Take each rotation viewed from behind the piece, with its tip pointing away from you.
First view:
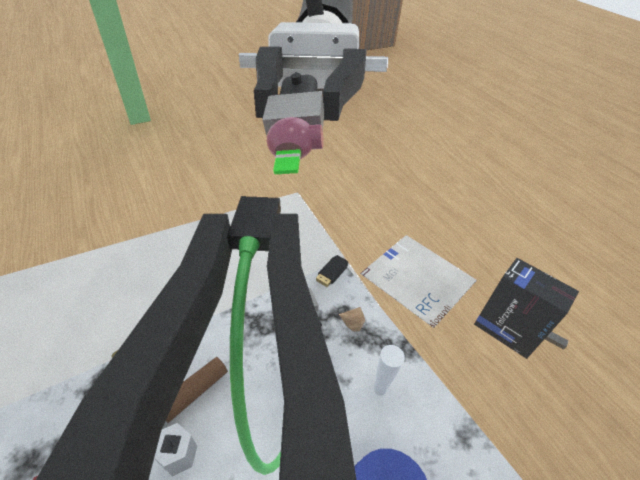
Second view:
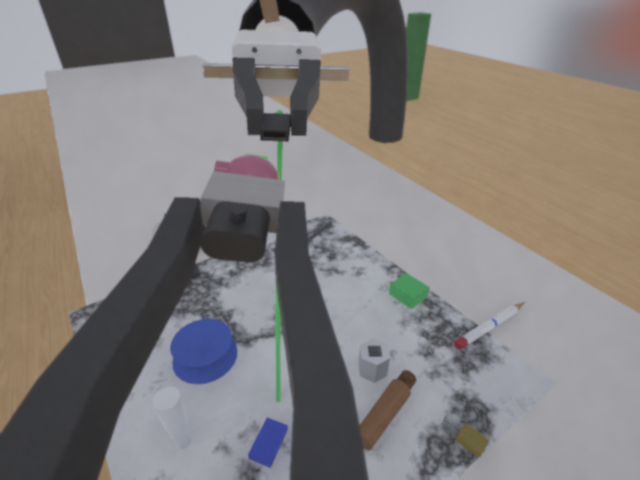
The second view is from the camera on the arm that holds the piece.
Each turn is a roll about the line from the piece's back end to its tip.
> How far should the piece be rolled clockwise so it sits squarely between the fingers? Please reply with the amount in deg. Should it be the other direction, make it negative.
-7

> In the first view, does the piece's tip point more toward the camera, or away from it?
Toward
